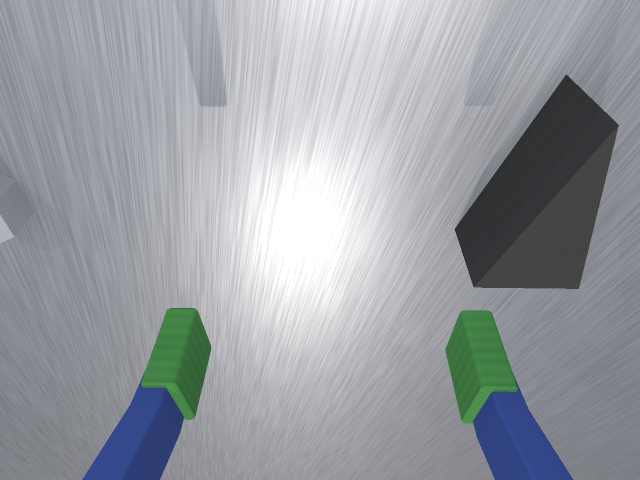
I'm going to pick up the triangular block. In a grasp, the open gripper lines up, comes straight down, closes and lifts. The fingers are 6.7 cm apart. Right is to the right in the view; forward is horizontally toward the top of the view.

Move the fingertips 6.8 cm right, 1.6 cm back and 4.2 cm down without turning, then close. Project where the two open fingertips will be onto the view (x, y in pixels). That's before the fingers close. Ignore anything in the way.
(419, 258) and (601, 259)

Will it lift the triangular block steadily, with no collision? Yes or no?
Yes

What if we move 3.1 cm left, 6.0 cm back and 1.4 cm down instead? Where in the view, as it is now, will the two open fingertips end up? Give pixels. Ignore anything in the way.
(166, 379) and (331, 381)

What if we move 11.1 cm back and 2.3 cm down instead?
(259, 411) and (391, 413)

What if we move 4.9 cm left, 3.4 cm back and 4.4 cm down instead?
(127, 282) and (289, 283)

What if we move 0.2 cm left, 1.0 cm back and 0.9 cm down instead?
(211, 321) and (429, 323)

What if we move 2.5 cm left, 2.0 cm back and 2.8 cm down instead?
(165, 291) and (352, 293)

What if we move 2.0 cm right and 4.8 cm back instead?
(288, 405) and (476, 407)

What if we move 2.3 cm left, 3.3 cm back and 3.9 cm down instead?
(187, 290) and (354, 291)
